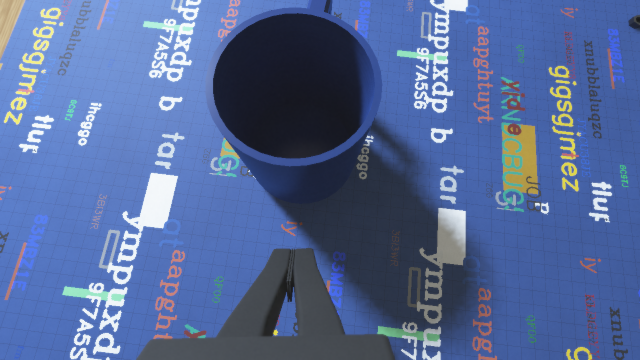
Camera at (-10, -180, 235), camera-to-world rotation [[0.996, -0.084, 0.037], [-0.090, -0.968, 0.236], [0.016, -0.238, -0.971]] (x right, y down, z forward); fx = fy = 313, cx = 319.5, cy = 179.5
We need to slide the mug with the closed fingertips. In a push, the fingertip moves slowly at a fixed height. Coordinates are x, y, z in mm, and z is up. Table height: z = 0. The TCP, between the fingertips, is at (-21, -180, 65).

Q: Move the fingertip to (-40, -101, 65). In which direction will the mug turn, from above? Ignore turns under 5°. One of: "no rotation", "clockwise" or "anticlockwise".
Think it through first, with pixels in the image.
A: The push goes from (293, 257) to (250, 122).
In the image, it goes mostly up.
The center of mass is at (301, 121). Projected to the push's height, it's at (300, 106).
The push's line passes left of the center of mass.
Pushing up, left of the center of mass, turns it clockwise.
Answer: clockwise

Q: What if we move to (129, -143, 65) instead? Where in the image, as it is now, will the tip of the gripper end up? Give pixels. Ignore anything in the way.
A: (550, 167)

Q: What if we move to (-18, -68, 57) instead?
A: (285, 76)

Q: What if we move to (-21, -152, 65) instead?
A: (289, 205)

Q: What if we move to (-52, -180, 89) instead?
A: (220, 264)

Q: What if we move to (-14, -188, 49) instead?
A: (308, 271)

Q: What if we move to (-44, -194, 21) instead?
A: (264, 282)

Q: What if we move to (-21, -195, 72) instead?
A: (294, 290)

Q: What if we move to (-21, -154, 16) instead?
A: (295, 219)
